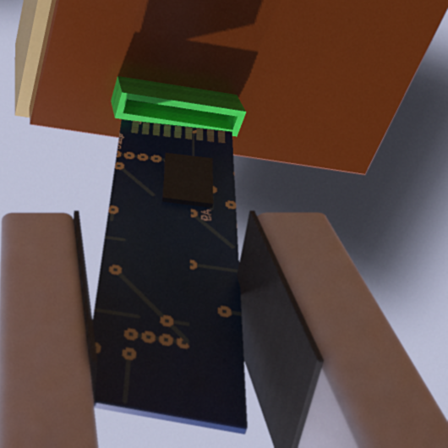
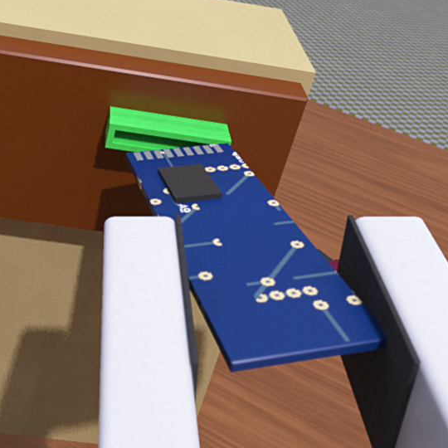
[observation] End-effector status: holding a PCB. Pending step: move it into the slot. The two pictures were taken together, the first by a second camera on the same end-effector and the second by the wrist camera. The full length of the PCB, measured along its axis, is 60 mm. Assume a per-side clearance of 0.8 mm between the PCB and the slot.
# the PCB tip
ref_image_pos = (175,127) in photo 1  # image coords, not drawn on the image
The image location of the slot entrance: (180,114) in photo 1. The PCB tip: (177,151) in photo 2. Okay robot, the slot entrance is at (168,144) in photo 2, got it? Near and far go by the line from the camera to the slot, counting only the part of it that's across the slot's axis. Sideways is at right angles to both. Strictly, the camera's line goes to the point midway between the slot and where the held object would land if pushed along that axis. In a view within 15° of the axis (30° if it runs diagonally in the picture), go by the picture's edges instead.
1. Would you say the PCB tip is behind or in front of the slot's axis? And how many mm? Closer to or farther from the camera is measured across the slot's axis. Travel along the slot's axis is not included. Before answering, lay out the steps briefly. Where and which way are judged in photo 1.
Photo 1: tip at (175,127), slot at (180,114)
Photo 2: tip at (177,151), slot at (168,144)
Let g be the gap along the axis, d the offset away from photo 1's camera, and s the offset to the right in photo 1
s ≈ -1.7 mm
In photo 1 it looks 2.0 mm out along the axis: 0.53 g + 0.85 d + 0.01 s = 2.0
In photo 2 it looks 1.5 mm out along the axis: 0.53 g - 0.82 d + 0.24 s = 1.5
Solving: g = 3.7 mm, d = 0.1 mm
Final answer: Behind, 0.1 mm
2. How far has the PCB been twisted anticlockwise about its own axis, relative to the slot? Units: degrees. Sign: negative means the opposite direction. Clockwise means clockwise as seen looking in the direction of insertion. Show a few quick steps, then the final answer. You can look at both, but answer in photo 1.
Across its tip, its midline runs from (121,121) to (231,134)
Matched to the slot, that would run from (122,114) to (229,141)
So it's rolled about 10° anticlockwise
Final answer: 10
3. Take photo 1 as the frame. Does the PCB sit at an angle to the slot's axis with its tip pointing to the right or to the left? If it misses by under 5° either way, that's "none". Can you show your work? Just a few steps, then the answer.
Tip at (175,127)
50 mm back along its center line: (165,347)
If it were straight, that would be at (247,321)
The difference has a component of 87.0 px to the left
At about 7.47 px/mm, that's 87.0 / 7.47 = 11.6 mm
Its rear end leans asin(11.6 / 50) = 13° that way, so its tip points to the right
Final answer: Right
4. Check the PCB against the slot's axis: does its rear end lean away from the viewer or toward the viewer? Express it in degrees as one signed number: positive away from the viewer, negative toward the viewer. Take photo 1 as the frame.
2
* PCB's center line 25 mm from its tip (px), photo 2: (218,212)
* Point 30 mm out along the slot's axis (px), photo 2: (179,239)
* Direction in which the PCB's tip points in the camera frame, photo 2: [-0.20, -0.37, 0.91]
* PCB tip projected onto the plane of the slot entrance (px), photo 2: (175,141)
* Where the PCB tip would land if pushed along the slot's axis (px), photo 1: (172,118)
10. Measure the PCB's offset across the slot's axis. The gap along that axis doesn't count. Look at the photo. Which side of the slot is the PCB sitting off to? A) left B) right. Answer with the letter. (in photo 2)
B
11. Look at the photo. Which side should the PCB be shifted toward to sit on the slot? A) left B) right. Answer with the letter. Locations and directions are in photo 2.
A
